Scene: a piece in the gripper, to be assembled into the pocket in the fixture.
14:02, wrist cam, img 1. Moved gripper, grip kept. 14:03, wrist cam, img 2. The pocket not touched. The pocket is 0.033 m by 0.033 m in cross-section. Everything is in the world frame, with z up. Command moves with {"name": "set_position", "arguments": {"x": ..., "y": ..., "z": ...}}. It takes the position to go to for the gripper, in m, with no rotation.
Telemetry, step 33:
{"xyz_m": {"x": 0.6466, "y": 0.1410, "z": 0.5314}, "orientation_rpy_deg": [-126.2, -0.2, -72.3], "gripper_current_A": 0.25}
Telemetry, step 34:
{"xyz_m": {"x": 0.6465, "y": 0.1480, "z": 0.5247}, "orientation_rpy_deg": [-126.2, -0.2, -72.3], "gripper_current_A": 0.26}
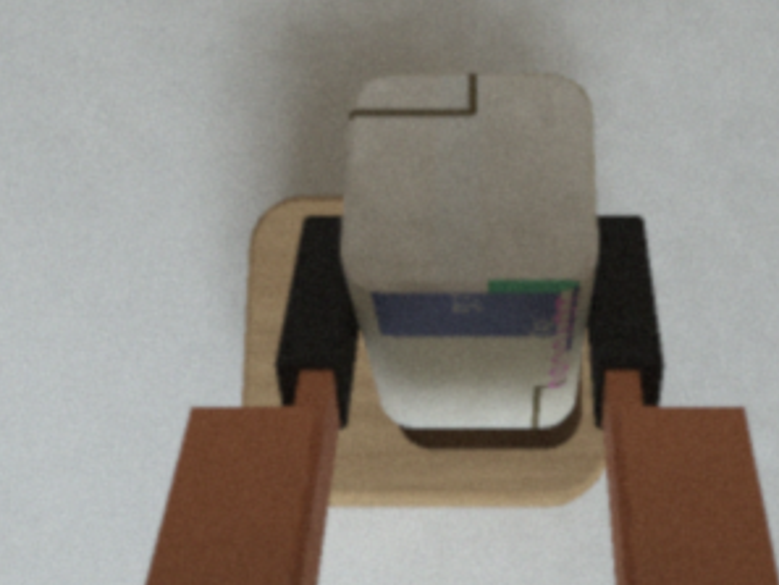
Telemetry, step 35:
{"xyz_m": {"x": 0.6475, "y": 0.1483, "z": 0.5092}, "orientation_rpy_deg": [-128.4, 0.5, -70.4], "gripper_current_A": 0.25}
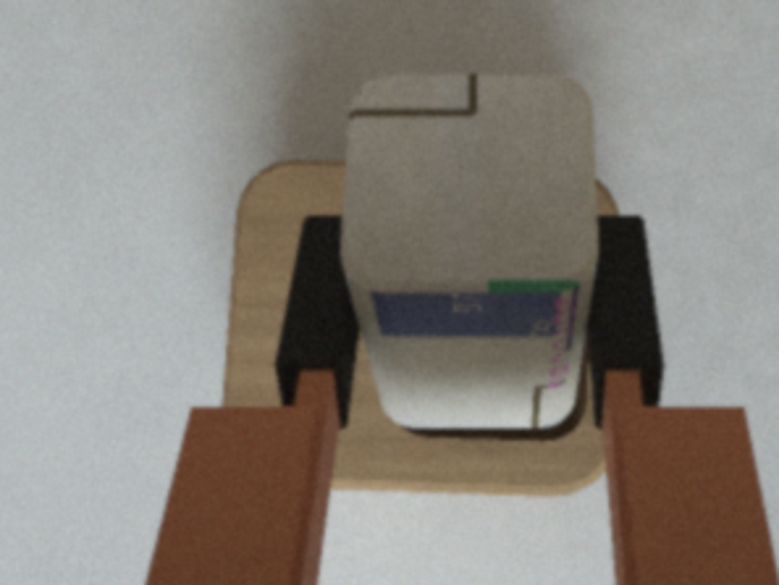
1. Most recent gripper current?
0.25 A

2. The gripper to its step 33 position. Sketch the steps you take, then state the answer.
Now at {"x": 0.6475, "y": 0.1483, "z": 0.5092}
Move by {"x": -0.0009, "y": -0.0073, "z": 0.0222}
x: 0.6475 - 0.0009 = 0.6466
y: 0.1483 - 0.0073 = 0.1410
z: 0.5092 + 0.0222 = 0.5314
=> {"name": "set_position", "arguments": {"x": 0.6466, "y": 0.1410, "z": 0.5314}}

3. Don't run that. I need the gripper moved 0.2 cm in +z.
{"name": "set_position", "arguments": {"x": 0.6475, "y": 0.1483, "z": 0.5112}}
